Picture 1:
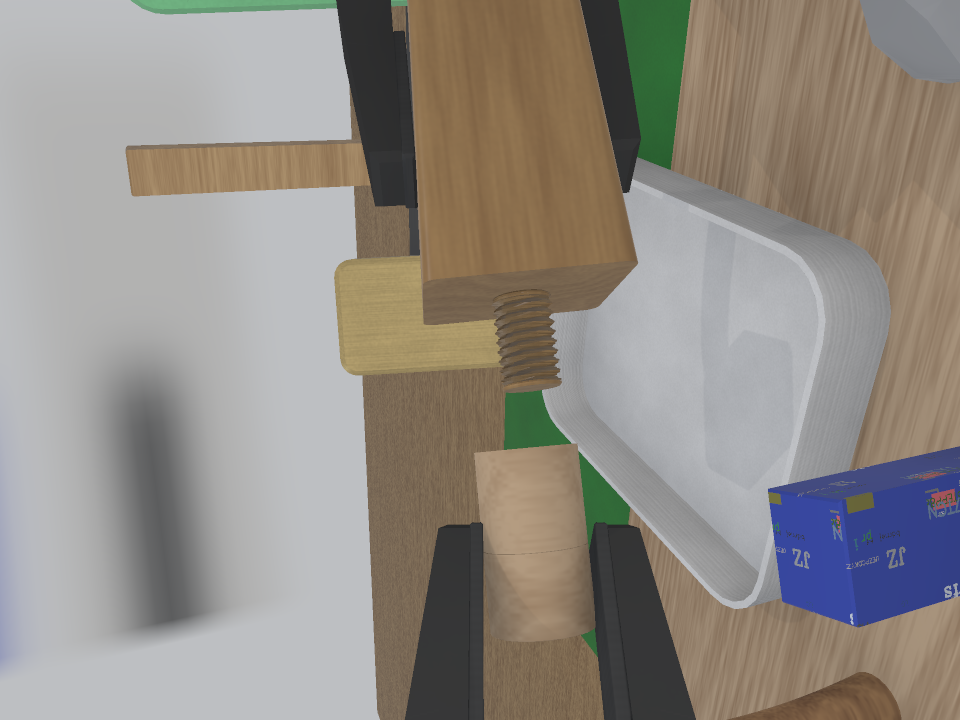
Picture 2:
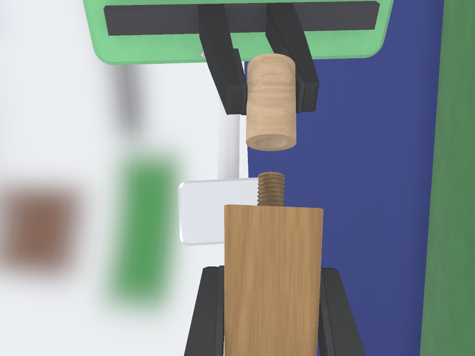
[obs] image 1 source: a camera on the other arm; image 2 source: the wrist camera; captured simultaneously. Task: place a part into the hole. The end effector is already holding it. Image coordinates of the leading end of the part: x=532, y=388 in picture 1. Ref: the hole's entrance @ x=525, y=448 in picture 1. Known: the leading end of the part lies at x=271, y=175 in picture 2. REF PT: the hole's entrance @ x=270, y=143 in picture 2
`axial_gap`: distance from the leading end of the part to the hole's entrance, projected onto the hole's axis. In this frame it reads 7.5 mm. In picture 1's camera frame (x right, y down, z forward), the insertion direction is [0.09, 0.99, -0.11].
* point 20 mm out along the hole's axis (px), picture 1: x=511, y=304
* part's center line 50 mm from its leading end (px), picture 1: x=487, y=31
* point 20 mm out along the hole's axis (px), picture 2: x=270, y=213
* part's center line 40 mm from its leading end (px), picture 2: x=268, y=319
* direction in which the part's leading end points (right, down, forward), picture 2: [0.04, -0.95, 0.29]
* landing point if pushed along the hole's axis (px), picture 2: x=271, y=151
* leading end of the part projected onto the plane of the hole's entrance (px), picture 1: x=538, y=446
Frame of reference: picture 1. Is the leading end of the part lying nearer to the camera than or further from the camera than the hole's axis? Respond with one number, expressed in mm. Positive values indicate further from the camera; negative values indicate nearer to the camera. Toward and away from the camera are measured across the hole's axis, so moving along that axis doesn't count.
-7.2
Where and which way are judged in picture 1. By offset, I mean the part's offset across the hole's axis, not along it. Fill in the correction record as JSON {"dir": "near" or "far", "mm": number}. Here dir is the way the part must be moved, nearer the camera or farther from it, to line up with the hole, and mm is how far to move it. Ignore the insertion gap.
{"dir": "far", "mm": 7.2}
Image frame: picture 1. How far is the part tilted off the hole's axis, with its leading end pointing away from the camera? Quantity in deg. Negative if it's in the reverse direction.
-2.2
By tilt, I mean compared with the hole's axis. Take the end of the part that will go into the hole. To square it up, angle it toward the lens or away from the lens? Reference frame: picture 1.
Away from the lens
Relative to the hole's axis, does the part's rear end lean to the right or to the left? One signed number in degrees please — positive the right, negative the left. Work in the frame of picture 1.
-1.4
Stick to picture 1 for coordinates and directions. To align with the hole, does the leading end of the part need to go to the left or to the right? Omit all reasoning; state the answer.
left
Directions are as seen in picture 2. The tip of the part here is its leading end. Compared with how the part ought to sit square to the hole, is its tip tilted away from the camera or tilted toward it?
Away from the camera
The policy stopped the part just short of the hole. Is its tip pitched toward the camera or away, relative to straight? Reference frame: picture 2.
Its tip is pitched away from the camera.
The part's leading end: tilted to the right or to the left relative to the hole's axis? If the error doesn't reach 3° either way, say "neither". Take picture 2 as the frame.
neither
